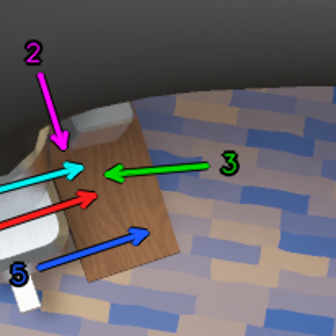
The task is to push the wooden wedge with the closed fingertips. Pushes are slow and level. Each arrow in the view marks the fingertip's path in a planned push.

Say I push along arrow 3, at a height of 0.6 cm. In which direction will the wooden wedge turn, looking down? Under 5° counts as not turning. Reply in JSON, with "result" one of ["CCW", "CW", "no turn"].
{"result": "no turn"}

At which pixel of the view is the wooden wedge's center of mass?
(101, 173)

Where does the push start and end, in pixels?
From (206, 165) to (108, 174)
